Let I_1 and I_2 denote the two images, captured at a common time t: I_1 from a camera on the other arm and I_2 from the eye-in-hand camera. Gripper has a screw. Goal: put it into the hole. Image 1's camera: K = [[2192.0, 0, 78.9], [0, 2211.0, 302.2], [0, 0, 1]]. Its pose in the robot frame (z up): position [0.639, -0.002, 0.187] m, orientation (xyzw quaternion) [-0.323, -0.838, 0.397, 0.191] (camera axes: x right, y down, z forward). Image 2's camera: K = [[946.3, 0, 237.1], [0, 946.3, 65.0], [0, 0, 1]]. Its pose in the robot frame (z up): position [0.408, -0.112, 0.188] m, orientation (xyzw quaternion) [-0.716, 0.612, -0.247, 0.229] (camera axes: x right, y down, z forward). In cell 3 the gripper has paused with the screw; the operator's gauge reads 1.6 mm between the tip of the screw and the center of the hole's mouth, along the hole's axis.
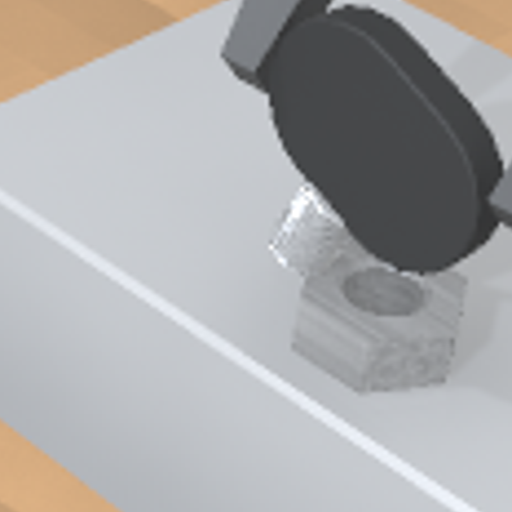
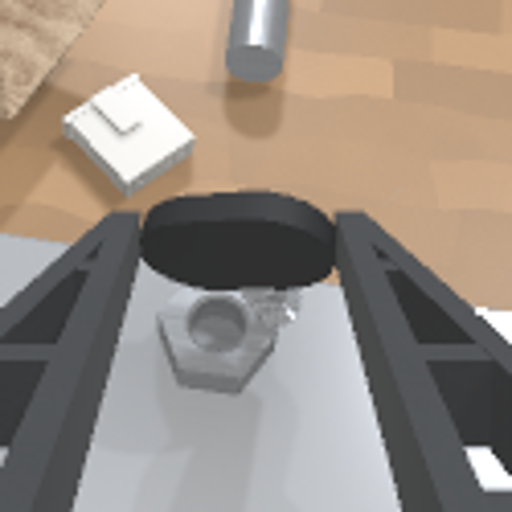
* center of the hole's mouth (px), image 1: [384, 287]
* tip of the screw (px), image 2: [279, 306]
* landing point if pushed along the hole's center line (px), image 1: [298, 259]
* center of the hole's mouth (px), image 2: [218, 322]
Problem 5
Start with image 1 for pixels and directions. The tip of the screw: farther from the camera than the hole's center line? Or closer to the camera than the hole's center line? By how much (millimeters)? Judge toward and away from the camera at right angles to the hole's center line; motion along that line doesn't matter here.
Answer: 2.4 mm farther
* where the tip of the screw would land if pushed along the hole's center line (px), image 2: [278, 310]
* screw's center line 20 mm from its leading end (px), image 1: [380, 143]
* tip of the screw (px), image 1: [300, 248]
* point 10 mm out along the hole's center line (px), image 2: [222, 295]
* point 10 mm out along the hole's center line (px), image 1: [398, 213]
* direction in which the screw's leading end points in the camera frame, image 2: [0.34, 0.63, 0.70]
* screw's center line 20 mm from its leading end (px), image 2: [238, 245]
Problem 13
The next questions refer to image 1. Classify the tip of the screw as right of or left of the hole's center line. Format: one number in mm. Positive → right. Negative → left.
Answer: -9.9
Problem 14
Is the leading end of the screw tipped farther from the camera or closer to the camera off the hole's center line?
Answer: farther
